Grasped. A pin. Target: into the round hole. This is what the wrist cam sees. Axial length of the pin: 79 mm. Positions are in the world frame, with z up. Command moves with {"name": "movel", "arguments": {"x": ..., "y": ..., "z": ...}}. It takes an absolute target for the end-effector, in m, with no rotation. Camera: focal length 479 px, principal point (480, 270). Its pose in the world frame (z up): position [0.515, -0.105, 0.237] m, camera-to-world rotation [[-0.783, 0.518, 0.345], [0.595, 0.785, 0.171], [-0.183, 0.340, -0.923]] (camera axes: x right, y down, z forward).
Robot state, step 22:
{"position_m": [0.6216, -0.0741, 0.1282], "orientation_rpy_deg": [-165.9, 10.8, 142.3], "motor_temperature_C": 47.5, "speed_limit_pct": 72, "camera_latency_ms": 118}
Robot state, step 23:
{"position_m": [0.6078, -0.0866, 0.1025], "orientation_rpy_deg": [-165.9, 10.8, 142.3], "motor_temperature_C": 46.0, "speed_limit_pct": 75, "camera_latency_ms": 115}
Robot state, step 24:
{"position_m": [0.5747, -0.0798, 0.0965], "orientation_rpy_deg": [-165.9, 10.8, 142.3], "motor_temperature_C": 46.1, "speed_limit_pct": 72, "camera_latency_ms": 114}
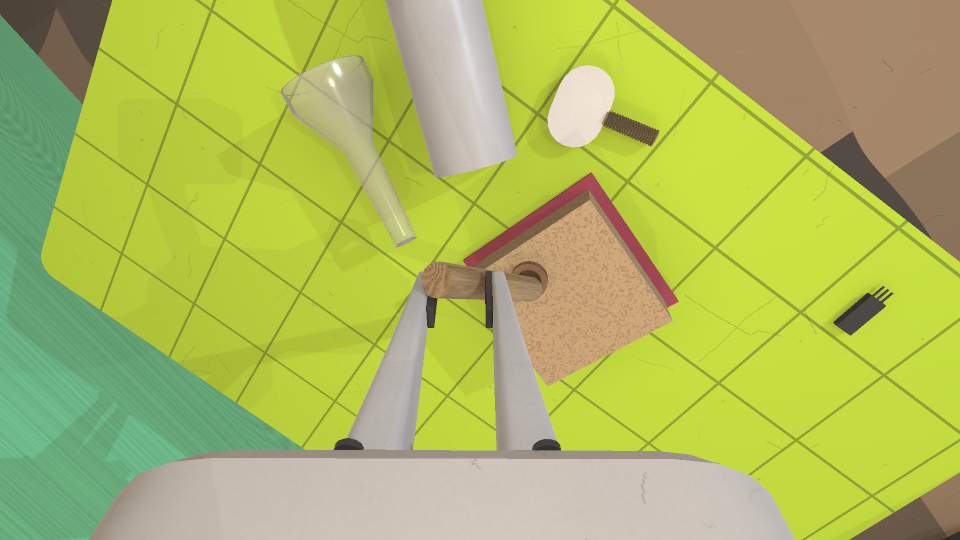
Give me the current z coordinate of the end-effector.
0.0965 m

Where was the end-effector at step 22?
[0.6216, -0.0741, 0.1282]

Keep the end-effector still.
{"name": "movel", "arguments": {"x": 0.5747, "y": -0.0798, "z": 0.0965}}

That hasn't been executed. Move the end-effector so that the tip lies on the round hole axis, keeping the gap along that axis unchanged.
{"name": "movel", "arguments": {"x": 0.5766, "y": -0.0803, "z": 0.0965}}
